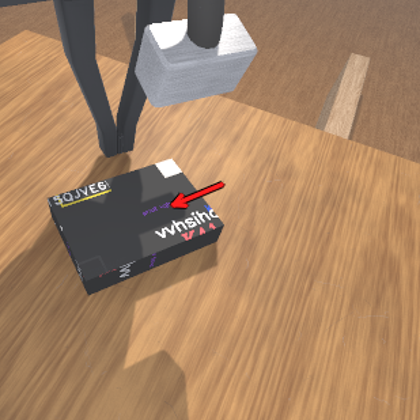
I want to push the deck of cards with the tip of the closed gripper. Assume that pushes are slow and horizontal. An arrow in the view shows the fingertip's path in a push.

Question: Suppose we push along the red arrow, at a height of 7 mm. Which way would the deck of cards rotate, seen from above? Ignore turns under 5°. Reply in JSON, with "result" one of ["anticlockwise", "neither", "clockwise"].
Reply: {"result": "neither"}
